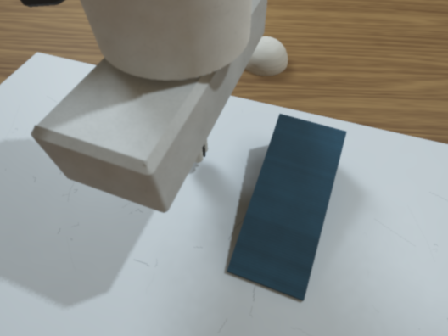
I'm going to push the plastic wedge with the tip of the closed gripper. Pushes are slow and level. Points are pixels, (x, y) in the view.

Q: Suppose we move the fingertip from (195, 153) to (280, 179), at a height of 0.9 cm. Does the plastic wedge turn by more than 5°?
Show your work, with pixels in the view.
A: In the view, it goes mostly right.
The center of mass is at (294, 183).
The push's line passes through the center of mass.
Pushing right, through the center of mass, slides it with almost no turn.
Answer: No.
